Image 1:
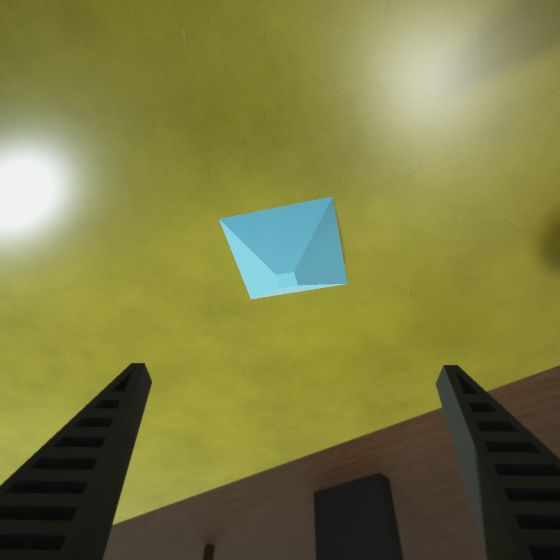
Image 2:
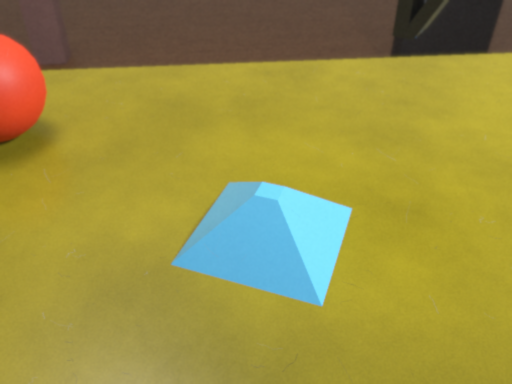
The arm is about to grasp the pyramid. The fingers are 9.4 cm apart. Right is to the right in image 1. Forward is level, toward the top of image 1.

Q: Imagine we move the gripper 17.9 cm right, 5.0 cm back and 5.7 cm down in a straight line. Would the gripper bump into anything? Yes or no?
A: No
